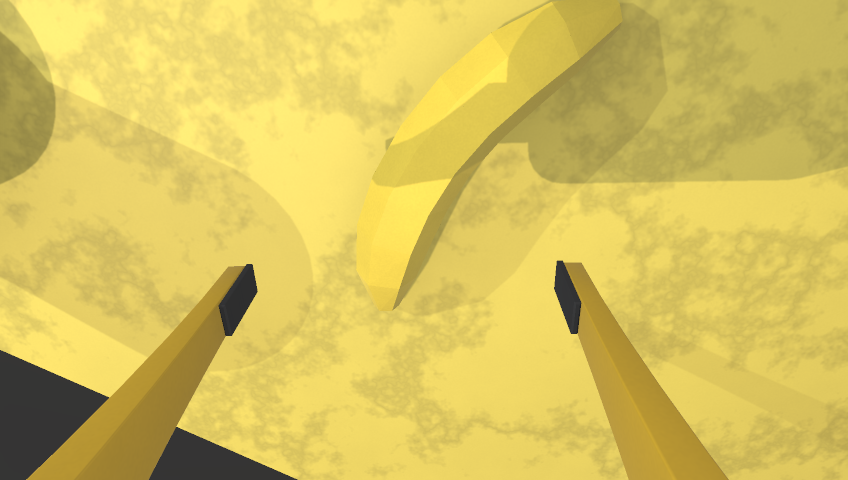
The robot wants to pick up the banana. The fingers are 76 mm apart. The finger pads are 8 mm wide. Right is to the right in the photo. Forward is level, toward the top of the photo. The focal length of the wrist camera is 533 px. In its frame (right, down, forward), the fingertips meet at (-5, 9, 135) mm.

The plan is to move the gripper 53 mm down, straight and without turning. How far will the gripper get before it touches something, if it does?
All the way

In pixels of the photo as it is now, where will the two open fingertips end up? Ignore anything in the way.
(303, 200) and (524, 197)

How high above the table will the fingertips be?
20 mm
